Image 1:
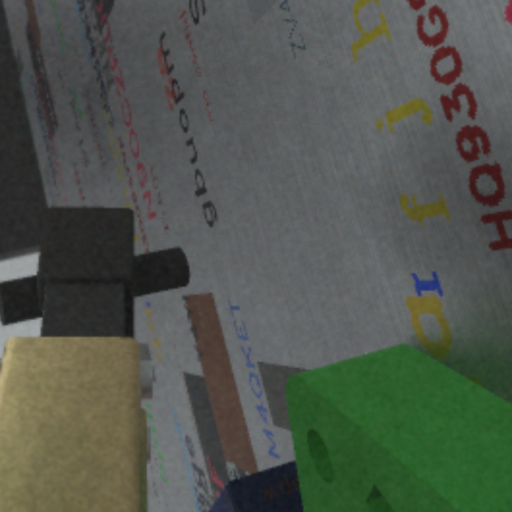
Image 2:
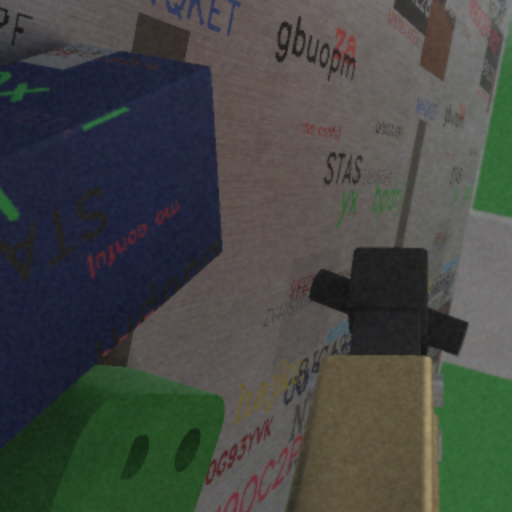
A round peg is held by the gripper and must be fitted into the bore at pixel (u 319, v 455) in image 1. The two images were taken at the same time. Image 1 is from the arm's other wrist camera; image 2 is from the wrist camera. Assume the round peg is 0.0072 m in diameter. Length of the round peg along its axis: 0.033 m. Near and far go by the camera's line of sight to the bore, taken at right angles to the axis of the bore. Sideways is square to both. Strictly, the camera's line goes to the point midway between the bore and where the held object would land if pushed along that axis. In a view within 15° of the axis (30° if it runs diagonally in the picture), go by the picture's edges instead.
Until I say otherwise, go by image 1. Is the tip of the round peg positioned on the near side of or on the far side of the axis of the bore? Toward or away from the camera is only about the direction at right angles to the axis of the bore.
far side
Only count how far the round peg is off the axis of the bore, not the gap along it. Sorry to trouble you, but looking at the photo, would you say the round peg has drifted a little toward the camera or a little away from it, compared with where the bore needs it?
away
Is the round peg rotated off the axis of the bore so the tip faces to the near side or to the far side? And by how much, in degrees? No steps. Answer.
far side, 6 degrees
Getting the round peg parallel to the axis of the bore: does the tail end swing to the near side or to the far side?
far side
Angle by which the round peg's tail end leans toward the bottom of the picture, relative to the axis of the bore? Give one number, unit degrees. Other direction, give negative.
-1
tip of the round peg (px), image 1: (181, 266)
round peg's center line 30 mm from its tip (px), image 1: (18, 300)
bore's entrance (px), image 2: (187, 449)
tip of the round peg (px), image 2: (317, 284)
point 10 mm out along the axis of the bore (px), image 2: (238, 467)
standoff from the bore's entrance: 6.0 mm
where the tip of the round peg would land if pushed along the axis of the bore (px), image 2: (291, 277)
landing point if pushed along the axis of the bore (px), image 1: (212, 258)
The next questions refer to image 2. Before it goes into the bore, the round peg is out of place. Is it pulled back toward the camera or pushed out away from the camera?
Pushed out
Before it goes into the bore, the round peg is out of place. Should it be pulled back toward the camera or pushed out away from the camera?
Pulled back
